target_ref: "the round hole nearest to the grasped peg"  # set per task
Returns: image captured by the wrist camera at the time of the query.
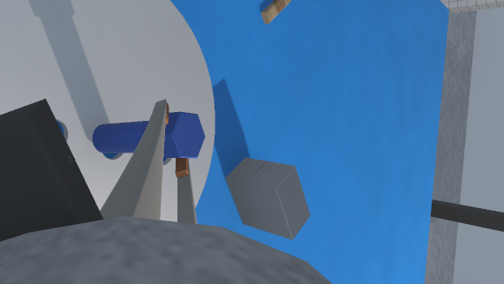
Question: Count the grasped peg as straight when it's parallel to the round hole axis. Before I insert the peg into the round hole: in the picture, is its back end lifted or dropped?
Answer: Lifted
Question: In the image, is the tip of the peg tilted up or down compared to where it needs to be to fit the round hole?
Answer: down
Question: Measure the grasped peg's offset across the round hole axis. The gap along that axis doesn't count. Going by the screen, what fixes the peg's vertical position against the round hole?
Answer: Bring it lower
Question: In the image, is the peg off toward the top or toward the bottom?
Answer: Top
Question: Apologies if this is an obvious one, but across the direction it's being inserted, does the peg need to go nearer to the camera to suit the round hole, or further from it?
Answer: further
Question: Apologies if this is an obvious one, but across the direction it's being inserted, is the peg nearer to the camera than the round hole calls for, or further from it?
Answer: nearer
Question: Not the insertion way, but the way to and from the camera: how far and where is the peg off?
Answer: 7.8 mm too close to the camera
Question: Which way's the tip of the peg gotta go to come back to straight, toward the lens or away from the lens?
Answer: Away
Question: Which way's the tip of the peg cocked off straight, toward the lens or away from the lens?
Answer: Toward
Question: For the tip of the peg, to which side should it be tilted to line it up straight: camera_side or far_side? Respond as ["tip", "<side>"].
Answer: ["tip", "far_side"]
